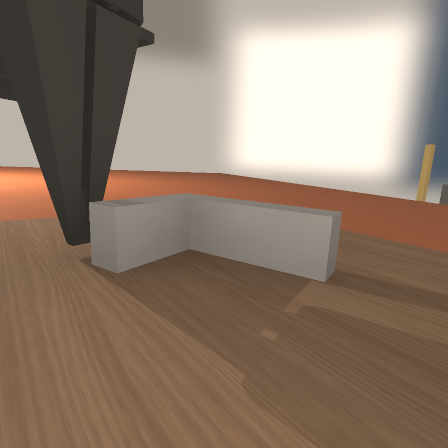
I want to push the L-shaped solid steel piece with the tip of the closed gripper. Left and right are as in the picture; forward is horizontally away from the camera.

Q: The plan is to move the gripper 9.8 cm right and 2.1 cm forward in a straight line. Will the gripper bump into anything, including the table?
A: Yes
